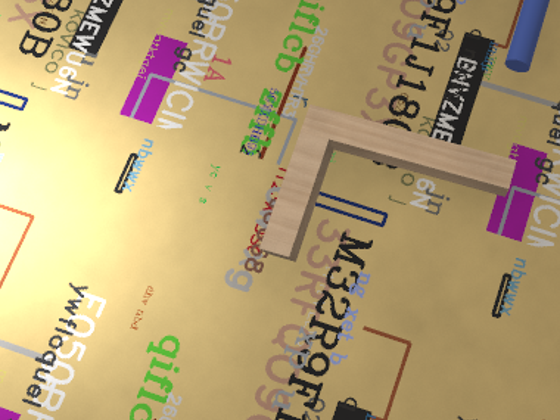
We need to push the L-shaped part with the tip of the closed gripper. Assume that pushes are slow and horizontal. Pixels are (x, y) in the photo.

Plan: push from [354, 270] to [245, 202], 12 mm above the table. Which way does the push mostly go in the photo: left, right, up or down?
left

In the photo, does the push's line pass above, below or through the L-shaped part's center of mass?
Below it

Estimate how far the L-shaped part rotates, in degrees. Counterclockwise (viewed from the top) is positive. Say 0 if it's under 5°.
-34
